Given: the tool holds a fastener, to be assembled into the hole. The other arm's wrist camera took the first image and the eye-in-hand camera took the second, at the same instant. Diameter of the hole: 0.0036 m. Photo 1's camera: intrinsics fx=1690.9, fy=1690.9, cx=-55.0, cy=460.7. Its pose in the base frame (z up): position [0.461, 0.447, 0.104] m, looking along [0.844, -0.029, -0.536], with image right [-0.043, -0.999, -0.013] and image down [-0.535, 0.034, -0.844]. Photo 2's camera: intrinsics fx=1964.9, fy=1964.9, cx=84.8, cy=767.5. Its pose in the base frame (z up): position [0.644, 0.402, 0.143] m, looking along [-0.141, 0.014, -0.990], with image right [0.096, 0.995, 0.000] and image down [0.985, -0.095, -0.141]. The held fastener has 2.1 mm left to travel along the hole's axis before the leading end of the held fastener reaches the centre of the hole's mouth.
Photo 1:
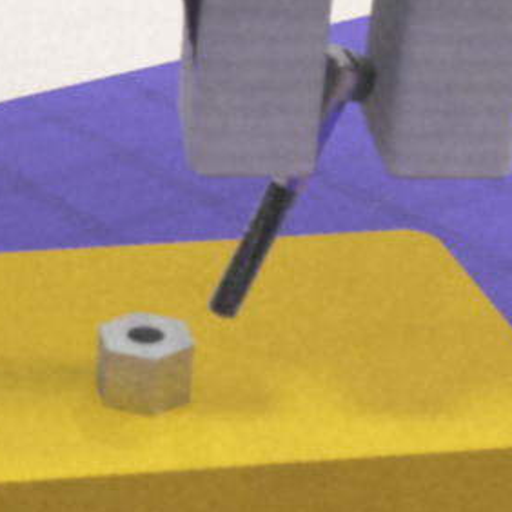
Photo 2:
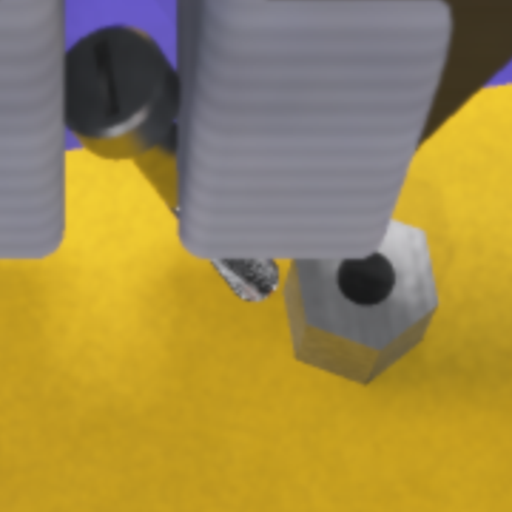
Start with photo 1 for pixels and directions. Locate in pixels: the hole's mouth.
(145, 335)
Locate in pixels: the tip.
(220, 310)
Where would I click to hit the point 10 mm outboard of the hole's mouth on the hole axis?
(151, 236)
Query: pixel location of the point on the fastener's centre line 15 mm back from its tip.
(293, 169)
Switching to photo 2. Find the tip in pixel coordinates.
(256, 279)
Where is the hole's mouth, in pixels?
(366, 277)
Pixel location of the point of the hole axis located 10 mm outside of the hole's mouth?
(391, 207)
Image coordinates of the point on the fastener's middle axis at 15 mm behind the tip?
(177, 174)
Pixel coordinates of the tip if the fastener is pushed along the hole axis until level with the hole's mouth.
(253, 292)
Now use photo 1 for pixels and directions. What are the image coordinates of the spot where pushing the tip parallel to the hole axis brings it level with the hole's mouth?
(219, 331)
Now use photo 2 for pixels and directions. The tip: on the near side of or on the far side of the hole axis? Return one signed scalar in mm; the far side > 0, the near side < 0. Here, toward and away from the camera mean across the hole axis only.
-3
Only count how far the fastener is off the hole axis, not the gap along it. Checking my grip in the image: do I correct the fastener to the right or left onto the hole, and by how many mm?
Right, 6 mm
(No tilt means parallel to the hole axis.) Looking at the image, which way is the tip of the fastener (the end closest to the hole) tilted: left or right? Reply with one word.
right
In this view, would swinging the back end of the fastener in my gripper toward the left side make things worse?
Yes
